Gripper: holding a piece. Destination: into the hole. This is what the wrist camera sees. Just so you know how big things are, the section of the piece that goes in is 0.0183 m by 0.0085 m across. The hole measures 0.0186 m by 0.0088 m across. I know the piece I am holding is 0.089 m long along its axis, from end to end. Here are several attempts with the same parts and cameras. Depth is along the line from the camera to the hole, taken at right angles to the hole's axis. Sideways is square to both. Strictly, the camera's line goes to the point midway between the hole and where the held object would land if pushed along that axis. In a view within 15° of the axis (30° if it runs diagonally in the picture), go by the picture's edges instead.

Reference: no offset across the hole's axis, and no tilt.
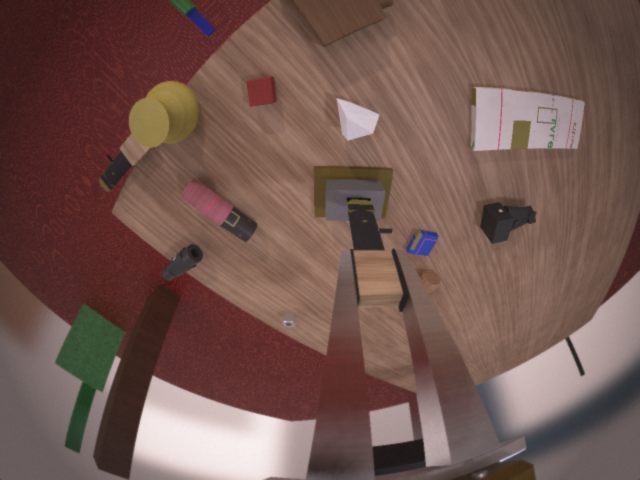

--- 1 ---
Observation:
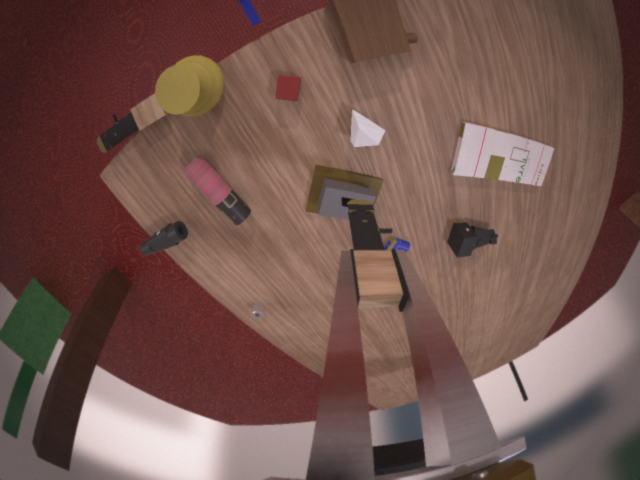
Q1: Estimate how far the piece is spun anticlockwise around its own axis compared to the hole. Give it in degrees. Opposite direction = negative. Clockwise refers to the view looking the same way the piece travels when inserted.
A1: +13
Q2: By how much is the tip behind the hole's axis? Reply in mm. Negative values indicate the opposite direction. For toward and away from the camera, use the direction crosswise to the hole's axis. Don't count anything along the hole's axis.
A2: -11.1
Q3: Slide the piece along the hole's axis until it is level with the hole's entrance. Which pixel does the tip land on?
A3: (353,190)
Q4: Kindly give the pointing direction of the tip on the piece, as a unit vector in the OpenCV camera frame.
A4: [0.00, -0.65, 0.76]

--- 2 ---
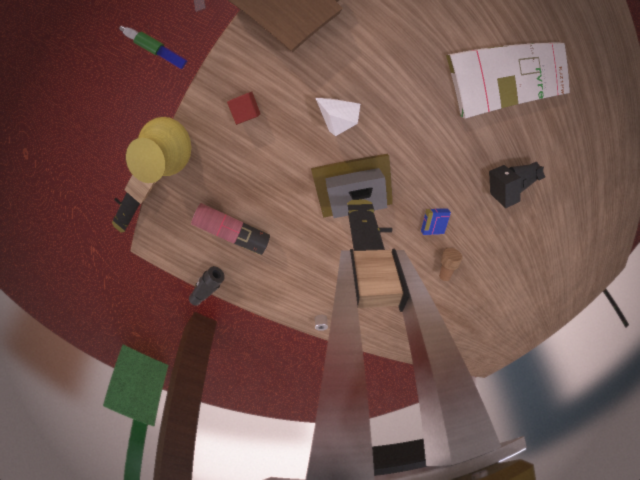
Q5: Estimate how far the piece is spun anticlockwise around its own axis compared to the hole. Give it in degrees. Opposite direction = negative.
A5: -9
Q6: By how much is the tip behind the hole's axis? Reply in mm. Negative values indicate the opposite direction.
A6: +4.0
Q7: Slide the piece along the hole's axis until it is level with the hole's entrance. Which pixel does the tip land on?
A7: (357,200)
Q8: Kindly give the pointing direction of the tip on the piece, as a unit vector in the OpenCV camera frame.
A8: [0.00, -0.65, 0.76]

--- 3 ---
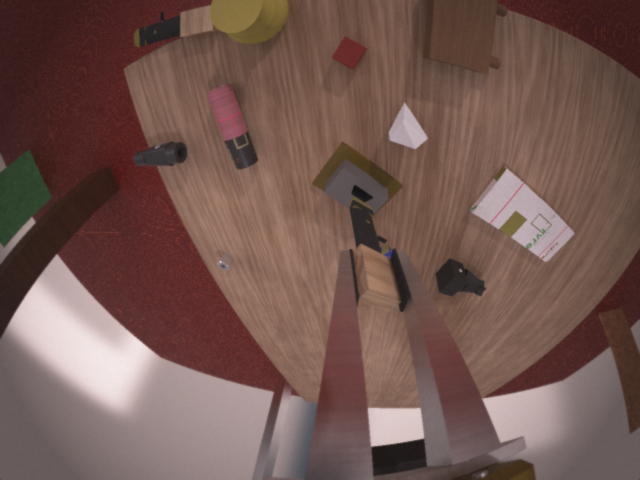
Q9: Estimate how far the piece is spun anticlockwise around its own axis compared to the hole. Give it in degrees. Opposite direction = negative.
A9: +1
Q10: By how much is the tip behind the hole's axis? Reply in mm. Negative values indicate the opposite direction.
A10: +1.3
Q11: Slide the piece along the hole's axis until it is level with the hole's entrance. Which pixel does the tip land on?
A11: (358,195)
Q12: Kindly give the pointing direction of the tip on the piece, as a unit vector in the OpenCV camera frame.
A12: [0.00, -0.65, 0.76]

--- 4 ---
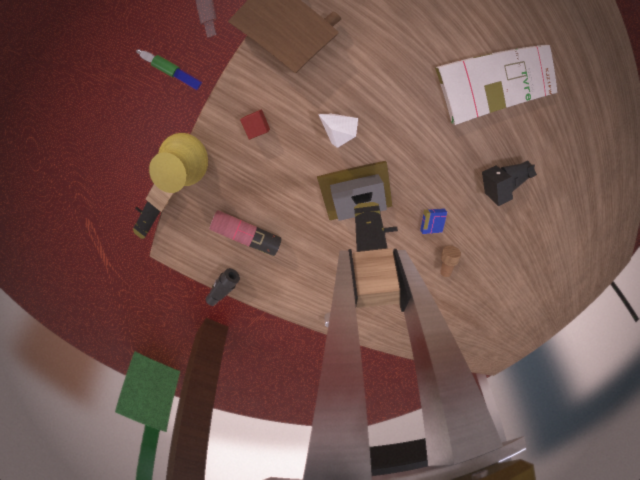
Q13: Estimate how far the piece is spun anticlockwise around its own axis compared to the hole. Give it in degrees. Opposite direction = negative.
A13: -2
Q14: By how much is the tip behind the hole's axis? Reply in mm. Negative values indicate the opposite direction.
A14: -5.3
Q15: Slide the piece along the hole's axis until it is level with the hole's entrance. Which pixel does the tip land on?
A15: (361,193)
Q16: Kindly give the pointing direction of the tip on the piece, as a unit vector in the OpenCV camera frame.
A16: [0.08, -0.61, 0.79]
